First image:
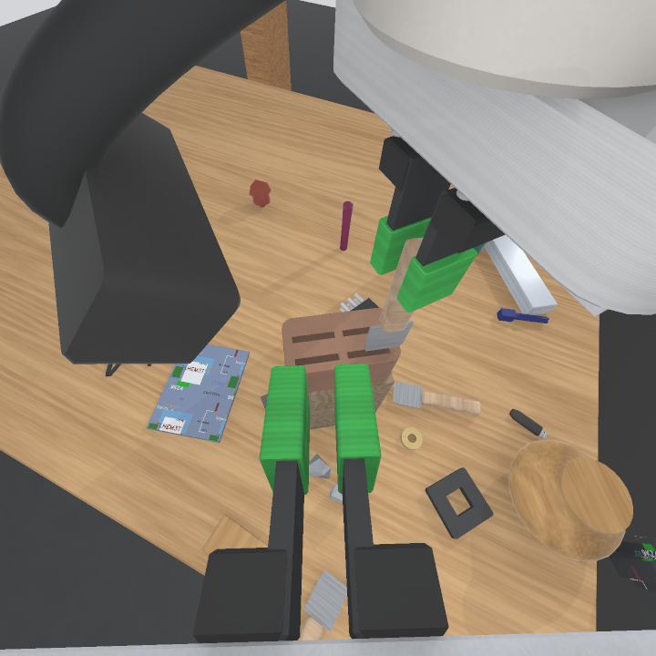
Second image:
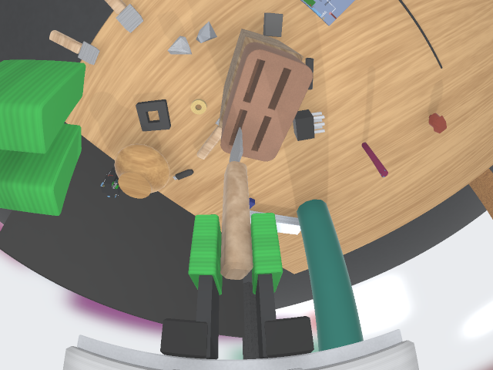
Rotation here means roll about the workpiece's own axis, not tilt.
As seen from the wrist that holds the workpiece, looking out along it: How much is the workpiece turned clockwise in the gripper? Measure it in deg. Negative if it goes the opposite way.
18
